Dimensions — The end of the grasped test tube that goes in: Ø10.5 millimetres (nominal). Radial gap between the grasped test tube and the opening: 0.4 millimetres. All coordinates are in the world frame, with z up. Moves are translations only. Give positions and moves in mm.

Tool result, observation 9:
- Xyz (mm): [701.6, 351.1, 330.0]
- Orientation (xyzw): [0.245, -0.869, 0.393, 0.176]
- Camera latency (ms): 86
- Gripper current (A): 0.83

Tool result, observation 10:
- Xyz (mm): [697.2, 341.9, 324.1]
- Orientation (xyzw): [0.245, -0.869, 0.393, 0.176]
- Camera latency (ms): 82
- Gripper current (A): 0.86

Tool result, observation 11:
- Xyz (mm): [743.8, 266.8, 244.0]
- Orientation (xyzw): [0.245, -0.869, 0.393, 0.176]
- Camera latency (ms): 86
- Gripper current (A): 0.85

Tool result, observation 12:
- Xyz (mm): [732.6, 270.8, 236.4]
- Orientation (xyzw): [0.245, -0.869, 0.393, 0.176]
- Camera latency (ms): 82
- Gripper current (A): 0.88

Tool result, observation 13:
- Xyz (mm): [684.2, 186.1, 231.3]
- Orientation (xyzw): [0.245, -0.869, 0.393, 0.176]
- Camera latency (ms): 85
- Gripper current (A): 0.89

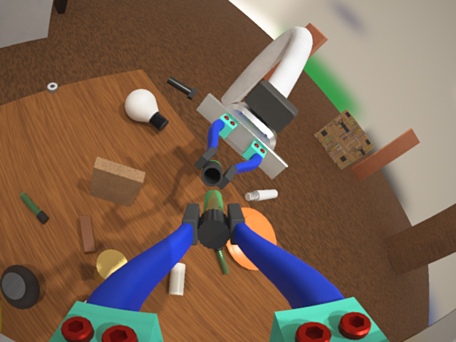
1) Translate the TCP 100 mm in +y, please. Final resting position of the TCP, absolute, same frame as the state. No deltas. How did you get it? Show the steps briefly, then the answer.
Now at [684.2, 186.1, 231.3]
Move by [0.0, 100.0, 0.0]
x: 684.2 + 0.0 = 684.2
y: 186.1 + 100.0 = 286.1
z: 231.3 + 0.0 = 231.3
Answer: [684.2, 286.1, 231.3]

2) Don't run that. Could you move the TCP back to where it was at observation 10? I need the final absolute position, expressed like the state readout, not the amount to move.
[697.2, 341.9, 324.1]
